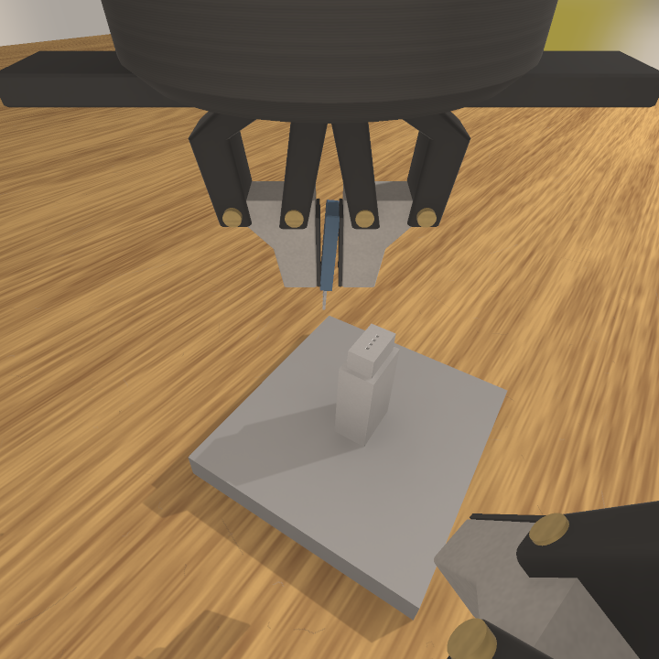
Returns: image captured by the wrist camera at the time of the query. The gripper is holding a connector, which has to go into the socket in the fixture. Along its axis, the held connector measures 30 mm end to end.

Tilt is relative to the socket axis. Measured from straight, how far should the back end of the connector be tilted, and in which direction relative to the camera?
4°, toward the camera
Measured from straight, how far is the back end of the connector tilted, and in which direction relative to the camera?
4°, away from the camera
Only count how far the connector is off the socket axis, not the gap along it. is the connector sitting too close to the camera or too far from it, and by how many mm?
too close to the camera, 10.3 mm
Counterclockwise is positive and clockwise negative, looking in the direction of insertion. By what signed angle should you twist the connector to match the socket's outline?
-32°
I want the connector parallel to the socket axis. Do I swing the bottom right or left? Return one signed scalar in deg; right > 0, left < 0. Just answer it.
3
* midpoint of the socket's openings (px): [372, 342]
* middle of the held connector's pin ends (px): [323, 301]
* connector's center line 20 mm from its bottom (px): [329, 242]
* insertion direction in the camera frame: [-0.04, 0.75, 0.66]
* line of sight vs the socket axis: 48°
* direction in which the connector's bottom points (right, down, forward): [-0.09, 0.78, 0.61]
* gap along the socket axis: 24.4 mm
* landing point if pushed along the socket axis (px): [321, 357]
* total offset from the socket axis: 20.1 mm
